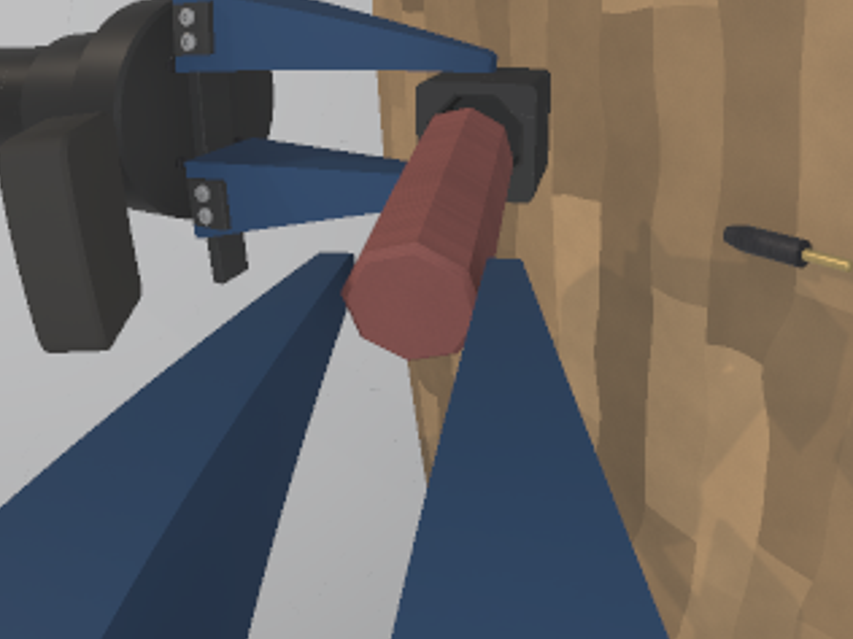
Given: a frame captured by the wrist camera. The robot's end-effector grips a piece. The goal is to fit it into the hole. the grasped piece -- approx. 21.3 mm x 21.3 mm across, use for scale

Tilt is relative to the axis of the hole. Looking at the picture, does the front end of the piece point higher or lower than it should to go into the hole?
higher
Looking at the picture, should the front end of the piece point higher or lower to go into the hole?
lower
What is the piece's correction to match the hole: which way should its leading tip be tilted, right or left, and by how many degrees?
Right, 5 degrees
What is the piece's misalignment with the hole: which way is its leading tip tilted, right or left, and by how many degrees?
Left, 5 degrees
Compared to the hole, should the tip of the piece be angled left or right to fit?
Right.
